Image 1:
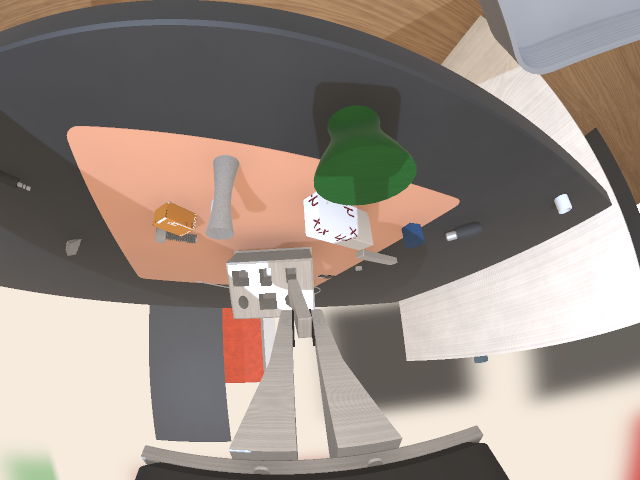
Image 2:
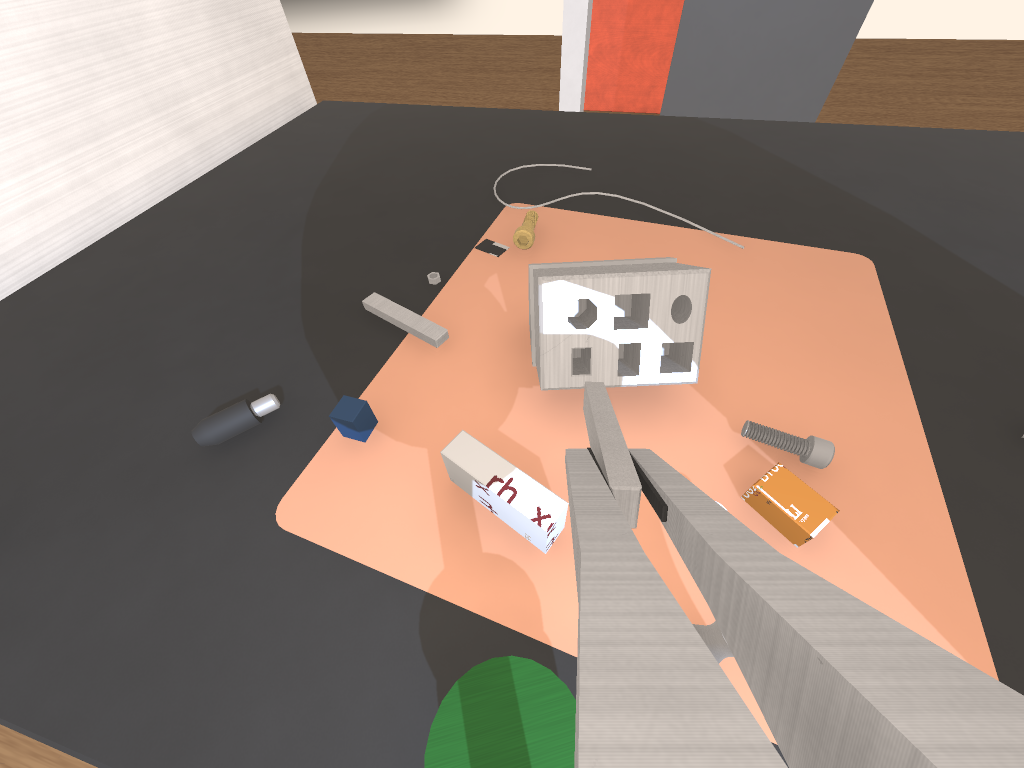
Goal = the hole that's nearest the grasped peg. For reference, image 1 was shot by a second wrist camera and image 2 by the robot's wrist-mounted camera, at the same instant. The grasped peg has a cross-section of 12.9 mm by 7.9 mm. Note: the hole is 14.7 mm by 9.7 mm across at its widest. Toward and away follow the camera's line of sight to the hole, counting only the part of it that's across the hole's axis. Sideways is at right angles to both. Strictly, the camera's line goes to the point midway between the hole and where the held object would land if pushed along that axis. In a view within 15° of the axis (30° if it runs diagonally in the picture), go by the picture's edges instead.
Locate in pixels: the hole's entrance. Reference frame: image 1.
(290, 275)

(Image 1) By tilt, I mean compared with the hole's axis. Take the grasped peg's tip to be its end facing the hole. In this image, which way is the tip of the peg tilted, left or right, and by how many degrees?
Left, 5 degrees

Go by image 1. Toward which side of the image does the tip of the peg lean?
Left

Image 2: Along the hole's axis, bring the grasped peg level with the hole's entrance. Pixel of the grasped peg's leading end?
(578, 366)

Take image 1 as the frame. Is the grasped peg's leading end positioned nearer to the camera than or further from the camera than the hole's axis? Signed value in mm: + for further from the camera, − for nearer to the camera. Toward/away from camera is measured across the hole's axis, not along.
-2.3

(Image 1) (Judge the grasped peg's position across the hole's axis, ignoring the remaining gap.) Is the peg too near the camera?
Yes

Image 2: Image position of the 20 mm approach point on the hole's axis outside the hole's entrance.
(588, 374)

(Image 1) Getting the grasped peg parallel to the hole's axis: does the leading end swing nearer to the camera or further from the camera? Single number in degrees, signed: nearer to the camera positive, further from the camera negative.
0

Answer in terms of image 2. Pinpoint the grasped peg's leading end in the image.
(593, 395)

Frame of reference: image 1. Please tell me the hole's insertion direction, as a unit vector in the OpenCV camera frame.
[-0.10, -0.15, 0.98]

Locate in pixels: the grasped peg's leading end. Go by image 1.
(292, 286)

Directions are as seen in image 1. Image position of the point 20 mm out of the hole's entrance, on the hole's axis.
(290, 281)

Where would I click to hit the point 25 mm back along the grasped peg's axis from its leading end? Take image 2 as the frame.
(599, 419)

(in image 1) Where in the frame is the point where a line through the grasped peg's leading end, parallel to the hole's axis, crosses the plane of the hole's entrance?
(292, 273)

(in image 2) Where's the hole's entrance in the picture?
(581, 362)

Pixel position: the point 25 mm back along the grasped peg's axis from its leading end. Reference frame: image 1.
(295, 297)

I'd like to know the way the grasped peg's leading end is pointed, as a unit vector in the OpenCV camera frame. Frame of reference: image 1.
[-0.18, -0.15, 0.97]

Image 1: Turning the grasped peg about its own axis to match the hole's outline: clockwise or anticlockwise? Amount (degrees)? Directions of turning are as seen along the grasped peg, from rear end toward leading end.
3 degrees anticlockwise

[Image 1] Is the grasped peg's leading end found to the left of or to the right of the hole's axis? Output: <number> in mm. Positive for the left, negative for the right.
-1.7

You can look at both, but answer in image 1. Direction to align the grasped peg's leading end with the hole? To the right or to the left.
Left
